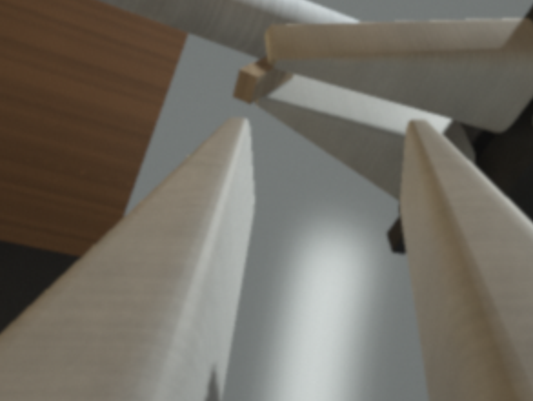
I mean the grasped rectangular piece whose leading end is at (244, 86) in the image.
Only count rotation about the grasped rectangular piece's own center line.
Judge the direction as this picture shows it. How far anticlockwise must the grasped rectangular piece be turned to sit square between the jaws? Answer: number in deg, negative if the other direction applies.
-11
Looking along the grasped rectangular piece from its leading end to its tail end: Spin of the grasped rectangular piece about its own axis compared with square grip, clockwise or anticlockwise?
Anticlockwise
